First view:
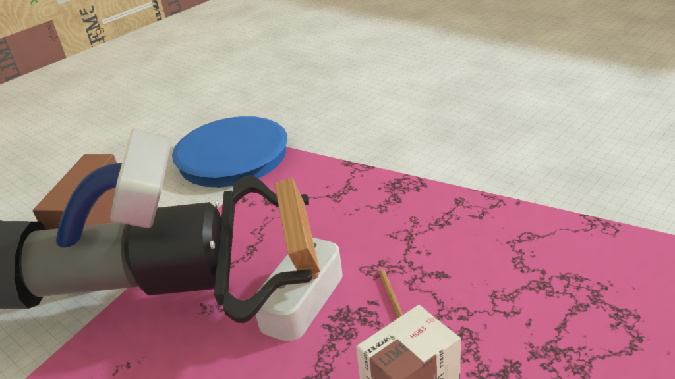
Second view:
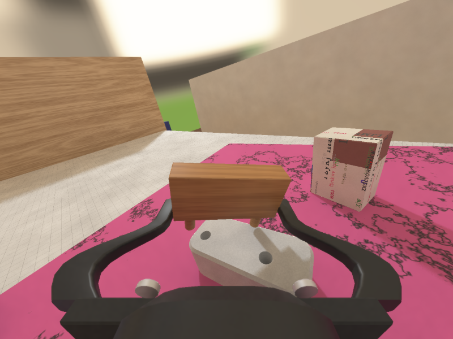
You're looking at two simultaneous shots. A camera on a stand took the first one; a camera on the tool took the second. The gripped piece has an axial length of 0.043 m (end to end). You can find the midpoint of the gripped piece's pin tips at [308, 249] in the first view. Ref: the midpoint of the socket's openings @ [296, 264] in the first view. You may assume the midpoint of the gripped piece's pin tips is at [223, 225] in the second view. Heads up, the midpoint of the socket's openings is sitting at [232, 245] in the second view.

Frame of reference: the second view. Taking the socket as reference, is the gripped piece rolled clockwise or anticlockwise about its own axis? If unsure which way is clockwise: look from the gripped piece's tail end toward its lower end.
anticlockwise
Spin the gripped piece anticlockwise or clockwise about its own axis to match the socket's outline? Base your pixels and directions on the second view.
clockwise
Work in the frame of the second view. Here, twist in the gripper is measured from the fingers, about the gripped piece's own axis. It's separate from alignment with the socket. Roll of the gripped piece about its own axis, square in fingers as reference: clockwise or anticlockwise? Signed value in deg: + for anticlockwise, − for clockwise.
+7
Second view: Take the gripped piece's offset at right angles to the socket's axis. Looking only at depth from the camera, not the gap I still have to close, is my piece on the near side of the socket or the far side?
It's on the far side.
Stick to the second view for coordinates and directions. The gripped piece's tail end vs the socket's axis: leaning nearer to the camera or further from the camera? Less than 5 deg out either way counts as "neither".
nearer
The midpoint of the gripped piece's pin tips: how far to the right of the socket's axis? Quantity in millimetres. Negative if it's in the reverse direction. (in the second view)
-2.4
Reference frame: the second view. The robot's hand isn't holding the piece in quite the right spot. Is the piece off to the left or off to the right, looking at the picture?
It's off to the left.
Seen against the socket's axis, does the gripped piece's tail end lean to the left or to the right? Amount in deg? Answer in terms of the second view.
15 deg right
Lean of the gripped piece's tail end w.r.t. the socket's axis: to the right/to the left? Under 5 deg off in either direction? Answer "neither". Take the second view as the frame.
right
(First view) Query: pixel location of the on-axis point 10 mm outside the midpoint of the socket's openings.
[294, 253]
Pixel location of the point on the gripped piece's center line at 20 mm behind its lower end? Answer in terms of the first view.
[300, 233]
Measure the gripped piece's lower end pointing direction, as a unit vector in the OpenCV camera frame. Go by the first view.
[0.23, 0.59, 0.78]
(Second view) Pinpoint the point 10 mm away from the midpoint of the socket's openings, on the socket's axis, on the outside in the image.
[229, 233]
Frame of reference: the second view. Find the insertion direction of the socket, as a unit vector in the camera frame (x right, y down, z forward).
[0.18, 0.88, 0.44]
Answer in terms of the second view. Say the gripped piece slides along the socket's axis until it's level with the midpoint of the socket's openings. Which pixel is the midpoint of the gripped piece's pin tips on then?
[225, 233]
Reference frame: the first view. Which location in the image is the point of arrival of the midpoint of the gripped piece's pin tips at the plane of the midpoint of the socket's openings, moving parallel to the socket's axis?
[310, 258]
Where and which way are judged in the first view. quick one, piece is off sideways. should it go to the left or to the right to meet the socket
to the left
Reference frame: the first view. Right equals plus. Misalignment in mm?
9.4 mm
